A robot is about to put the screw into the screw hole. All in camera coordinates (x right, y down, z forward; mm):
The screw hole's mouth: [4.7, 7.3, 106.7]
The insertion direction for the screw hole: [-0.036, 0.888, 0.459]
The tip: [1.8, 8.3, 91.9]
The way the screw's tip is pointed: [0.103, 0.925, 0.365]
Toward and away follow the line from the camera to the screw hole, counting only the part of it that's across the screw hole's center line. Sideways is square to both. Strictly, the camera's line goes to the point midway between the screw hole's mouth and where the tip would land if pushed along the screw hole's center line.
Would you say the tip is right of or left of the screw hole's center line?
Left

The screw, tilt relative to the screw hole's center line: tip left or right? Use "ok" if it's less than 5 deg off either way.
Right

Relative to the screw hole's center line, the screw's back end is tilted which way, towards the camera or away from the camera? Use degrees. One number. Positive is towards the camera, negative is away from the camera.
-5

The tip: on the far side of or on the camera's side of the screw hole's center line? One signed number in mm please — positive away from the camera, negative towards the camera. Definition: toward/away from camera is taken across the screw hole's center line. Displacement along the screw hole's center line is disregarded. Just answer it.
-13.8
